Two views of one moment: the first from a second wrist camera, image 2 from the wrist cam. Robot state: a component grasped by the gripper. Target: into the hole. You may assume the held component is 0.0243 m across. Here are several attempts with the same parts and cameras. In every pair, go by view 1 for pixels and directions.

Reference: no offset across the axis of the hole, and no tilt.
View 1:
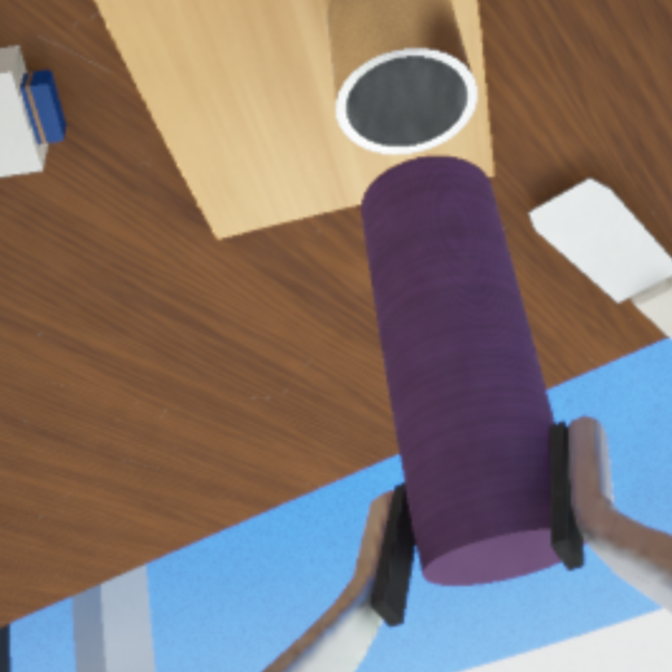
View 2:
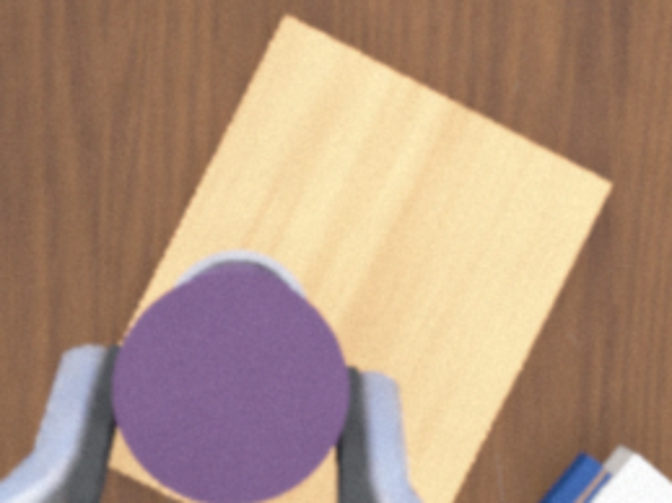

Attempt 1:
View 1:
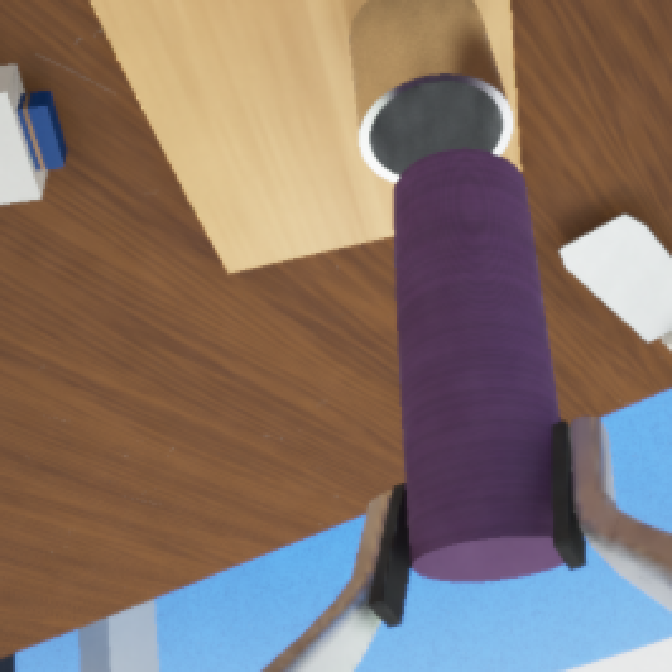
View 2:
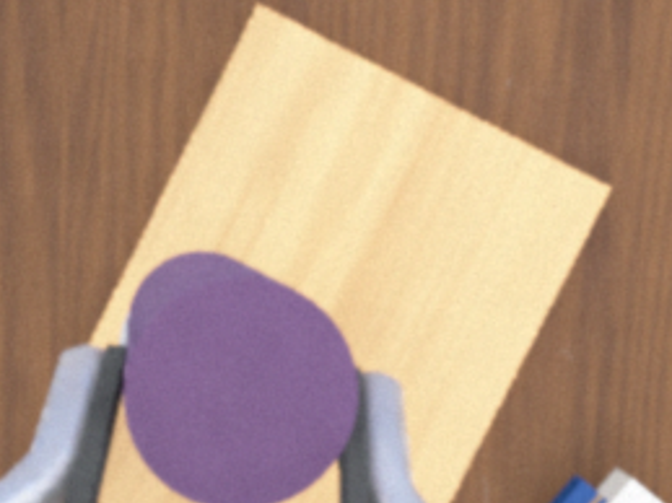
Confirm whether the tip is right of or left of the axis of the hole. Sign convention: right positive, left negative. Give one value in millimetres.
+2
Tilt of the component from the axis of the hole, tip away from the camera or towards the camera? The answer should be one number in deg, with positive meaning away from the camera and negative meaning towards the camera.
-2
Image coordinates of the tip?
(459, 194)
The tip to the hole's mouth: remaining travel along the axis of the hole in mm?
11 mm

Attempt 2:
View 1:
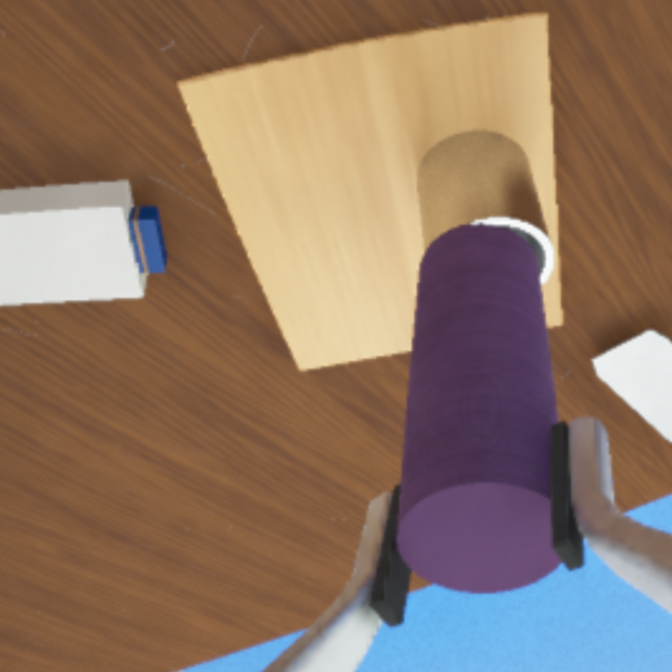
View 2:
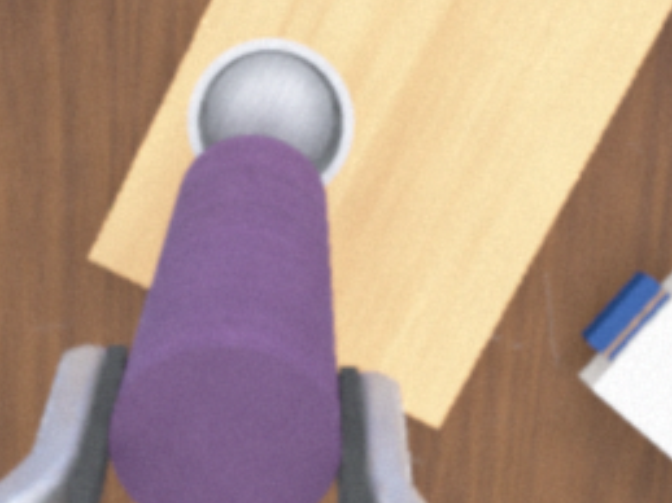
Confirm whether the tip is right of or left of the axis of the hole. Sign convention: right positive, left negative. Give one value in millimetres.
-3
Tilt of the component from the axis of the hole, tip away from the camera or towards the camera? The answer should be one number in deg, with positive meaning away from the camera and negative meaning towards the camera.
+14
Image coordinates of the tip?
(479, 275)
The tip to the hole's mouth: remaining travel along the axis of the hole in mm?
14 mm

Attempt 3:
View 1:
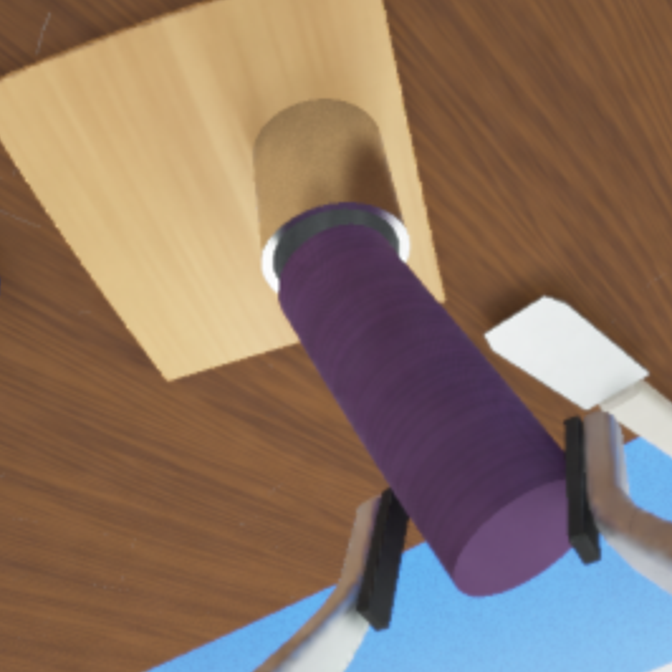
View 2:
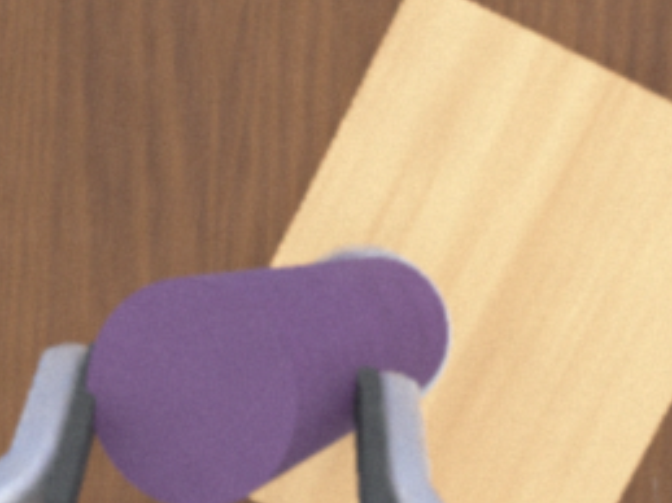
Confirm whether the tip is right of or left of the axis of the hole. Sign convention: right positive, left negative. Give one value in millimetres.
-1
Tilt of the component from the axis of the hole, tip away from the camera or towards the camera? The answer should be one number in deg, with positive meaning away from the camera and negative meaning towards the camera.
+10
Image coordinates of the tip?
(337, 279)
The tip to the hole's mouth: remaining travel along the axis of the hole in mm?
4 mm
